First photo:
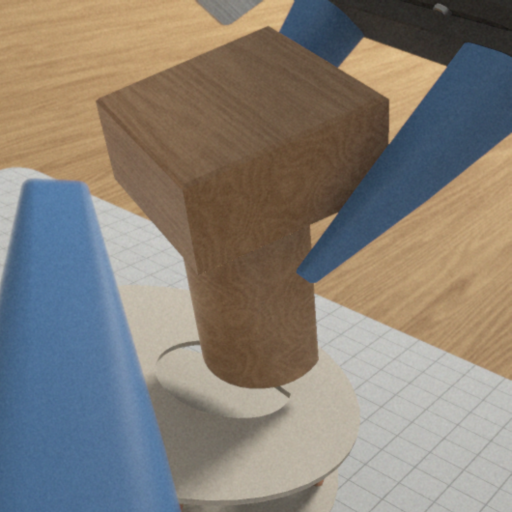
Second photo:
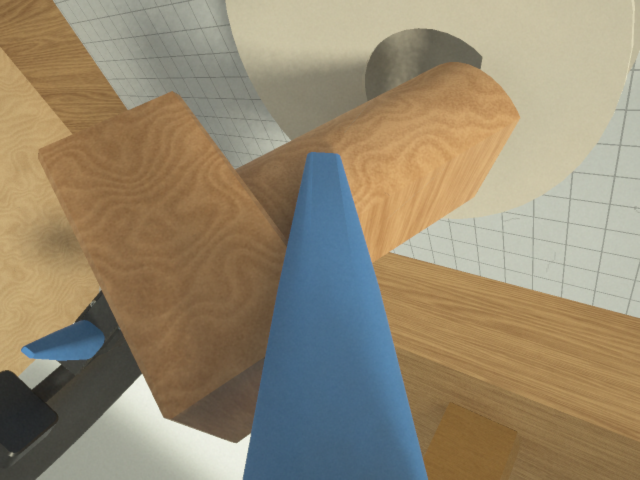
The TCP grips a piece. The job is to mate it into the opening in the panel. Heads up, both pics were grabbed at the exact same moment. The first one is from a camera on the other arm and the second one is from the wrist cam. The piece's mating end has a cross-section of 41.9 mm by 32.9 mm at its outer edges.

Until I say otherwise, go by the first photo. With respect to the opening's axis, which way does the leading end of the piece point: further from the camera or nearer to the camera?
Further
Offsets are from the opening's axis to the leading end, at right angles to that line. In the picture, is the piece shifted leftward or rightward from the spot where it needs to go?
It's shifted rightward.
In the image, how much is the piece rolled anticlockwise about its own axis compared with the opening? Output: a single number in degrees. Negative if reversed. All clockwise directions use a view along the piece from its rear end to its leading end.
-13.5
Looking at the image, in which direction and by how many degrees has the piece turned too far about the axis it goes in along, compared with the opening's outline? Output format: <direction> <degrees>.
clockwise 13.5
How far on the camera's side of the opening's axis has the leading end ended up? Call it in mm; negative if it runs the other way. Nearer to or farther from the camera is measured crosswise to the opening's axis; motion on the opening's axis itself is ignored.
-12.0
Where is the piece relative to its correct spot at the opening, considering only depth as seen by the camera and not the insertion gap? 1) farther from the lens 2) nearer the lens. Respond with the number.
1
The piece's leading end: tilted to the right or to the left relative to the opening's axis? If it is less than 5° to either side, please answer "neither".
Right
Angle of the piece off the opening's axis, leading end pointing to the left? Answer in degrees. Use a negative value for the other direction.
-14.7
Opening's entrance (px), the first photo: (222, 376)
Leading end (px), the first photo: (261, 344)
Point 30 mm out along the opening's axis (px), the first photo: (239, 302)
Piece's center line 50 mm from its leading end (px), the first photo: (247, 233)
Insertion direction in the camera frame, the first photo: [-0.08, 0.84, 0.54]
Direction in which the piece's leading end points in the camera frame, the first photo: [0.26, 0.69, 0.67]
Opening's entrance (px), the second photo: (427, 104)
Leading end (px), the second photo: (464, 135)
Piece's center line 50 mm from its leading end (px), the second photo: (322, 218)
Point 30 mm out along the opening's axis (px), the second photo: (381, 162)
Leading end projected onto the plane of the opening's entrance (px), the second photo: (476, 117)
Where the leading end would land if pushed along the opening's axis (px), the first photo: (256, 366)
